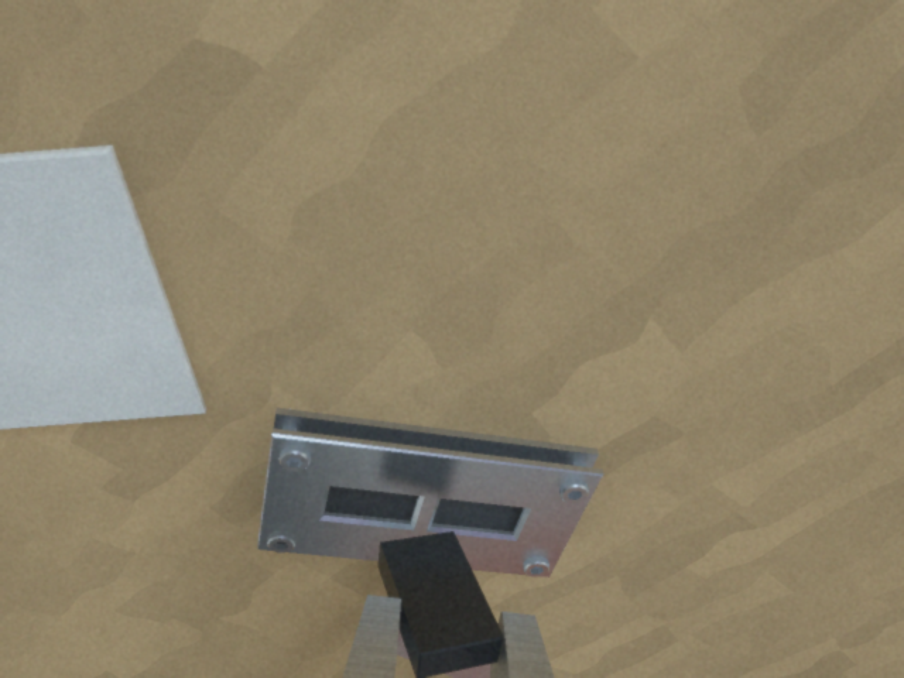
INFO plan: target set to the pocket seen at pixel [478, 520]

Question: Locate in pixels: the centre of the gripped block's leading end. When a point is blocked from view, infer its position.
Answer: x=415, y=547

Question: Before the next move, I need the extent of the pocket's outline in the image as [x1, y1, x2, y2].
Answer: [431, 500, 526, 538]

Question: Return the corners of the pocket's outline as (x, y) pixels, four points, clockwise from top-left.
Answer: x=440, y=500, x=526, y=510, x=514, y=538, x=431, y=529

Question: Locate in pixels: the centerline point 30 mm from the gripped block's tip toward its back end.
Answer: x=459, y=655

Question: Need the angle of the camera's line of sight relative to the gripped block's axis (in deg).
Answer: 47°

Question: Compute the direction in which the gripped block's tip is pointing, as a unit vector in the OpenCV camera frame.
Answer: [-0.32, -0.48, 0.82]

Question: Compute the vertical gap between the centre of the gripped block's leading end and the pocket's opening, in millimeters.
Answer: 9.5 mm

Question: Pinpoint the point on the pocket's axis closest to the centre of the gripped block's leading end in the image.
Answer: x=481, y=554

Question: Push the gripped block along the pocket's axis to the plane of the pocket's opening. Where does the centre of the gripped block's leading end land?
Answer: x=414, y=513

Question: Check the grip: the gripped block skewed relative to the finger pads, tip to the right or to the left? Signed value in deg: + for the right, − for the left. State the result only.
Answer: -20

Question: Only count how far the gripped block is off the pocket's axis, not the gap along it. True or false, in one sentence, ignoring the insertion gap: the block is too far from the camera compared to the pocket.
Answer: False, it is not too far from the camera.

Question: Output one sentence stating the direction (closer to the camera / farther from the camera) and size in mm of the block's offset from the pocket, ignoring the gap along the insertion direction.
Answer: The block is 4.0 mm closer to the camera.

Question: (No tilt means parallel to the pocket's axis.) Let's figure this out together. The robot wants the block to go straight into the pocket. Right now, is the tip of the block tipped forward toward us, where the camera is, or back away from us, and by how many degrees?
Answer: Back away from us, 8 degrees.

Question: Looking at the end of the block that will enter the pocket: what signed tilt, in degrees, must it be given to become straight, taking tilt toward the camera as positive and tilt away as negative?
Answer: 8°

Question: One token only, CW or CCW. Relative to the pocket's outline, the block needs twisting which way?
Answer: CW

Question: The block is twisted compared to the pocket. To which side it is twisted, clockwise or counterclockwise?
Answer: Counterclockwise

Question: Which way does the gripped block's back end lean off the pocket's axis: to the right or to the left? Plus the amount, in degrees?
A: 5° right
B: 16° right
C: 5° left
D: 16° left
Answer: B

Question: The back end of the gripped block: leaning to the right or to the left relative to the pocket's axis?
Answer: Right
